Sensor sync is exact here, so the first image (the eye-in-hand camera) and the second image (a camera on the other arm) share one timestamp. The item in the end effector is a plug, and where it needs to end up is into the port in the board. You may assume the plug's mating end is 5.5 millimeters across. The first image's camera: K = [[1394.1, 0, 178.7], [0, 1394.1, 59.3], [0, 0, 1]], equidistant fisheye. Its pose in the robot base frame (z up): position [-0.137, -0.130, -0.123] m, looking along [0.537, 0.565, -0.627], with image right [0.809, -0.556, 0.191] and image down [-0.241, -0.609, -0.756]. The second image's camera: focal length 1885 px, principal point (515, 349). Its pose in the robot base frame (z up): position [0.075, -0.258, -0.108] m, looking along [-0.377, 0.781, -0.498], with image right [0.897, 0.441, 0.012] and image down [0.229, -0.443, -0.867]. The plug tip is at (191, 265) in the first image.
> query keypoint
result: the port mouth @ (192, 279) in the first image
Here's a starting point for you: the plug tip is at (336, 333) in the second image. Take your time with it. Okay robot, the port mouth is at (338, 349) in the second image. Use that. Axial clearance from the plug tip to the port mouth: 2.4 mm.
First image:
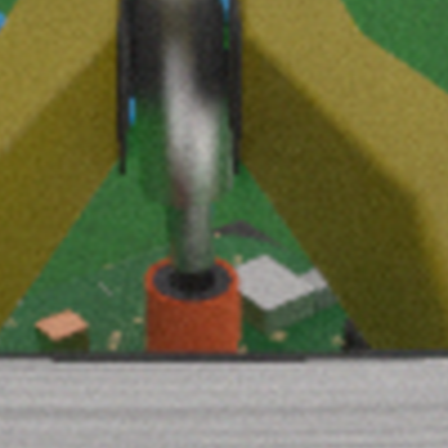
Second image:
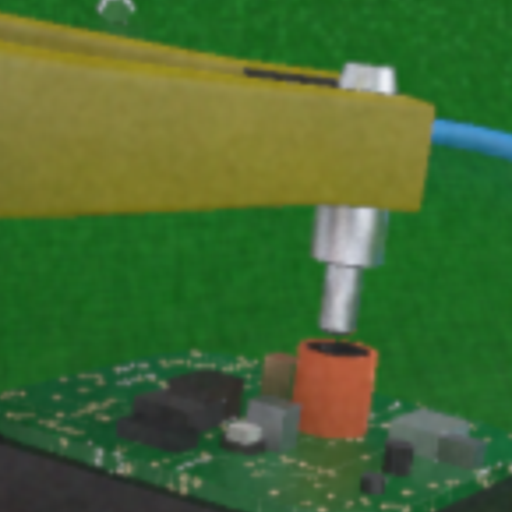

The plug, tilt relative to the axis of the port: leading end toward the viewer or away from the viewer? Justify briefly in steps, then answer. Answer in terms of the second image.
If it were straight, the plug would be seen about 77° from end-on
It's seen about 80° from end-on
Its back end leans 80 - 77 = 3° away from the viewer, so its leading end points toward the viewer
Final answer: toward
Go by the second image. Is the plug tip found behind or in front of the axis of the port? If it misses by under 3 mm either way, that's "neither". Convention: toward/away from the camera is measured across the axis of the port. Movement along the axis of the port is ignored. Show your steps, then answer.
The second image: leading end at (336, 333), port at (338, 349)
The first image: leading end at (191, 265), port at (192, 279)
Let g be the gap along the axis, d the offset away from the second image's camera, and s the offset to the right in the second image
s ≈ -0.6 mm
In the second image it looks 2.3 mm out along the axis: 0.97 g + 0.23 d = 2.3
In the first image it looks -0.1 mm across the axis (right is positive): -0.91 d + 0.42 s = -0.1
Solving: g = 2.4 mm, d = -0.2 mm
Final answer: neither
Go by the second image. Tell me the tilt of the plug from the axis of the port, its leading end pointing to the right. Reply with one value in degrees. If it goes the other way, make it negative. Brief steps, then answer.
Leading end at (336, 333)
30 mm back along its center line: (362, 129)
If it were straight, that would be at (364, 130)
The difference has a component of 2.7 px to the left
At about 6.99 px/mm, that's 2.7 / 6.99 = 0.4 mm
Its back end leans asin(0.4 / 30) = 1° that way, so its leading end points to the right
Final answer: 1
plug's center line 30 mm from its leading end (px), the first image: (177, 31)
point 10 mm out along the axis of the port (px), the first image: (192, 207)
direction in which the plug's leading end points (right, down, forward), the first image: [0.06, 0.92, 0.40]
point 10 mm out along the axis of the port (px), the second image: (347, 283)
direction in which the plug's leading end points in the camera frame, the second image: [-0.14, 0.98, 0.16]
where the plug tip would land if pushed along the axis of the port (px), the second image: (334, 348)
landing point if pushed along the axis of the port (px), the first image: (191, 282)
